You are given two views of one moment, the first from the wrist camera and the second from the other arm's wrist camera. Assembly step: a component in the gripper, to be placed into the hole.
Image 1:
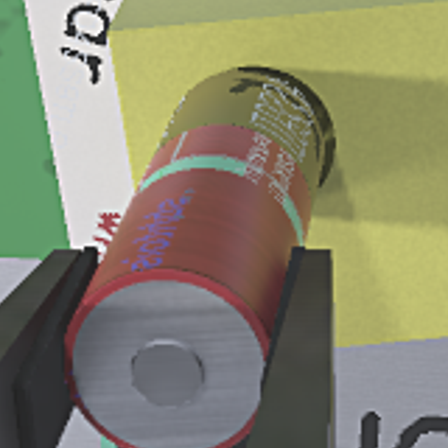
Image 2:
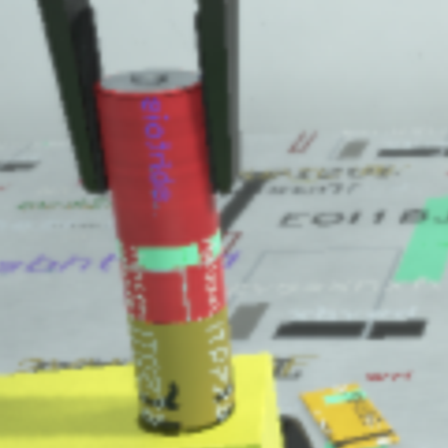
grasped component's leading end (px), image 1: (247, 144)
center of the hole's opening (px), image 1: (256, 142)
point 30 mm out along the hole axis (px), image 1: (242, 225)
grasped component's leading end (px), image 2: (188, 408)
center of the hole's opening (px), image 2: (185, 414)
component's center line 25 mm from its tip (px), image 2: (176, 300)
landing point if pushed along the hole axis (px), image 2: (189, 415)
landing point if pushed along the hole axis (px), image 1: (247, 139)
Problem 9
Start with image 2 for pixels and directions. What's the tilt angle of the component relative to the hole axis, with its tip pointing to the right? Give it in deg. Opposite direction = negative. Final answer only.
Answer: -2.5
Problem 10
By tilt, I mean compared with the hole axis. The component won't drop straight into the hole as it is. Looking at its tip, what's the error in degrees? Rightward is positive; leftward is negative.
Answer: -2.5°
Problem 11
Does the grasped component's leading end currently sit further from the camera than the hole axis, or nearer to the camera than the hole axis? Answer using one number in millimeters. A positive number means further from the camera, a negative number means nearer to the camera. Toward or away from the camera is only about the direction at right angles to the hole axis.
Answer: -0.7
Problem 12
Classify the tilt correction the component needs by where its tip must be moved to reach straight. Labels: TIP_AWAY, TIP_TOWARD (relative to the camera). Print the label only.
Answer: TIP_TOWARD
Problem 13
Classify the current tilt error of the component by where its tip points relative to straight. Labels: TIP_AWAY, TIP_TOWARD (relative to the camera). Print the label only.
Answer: TIP_AWAY
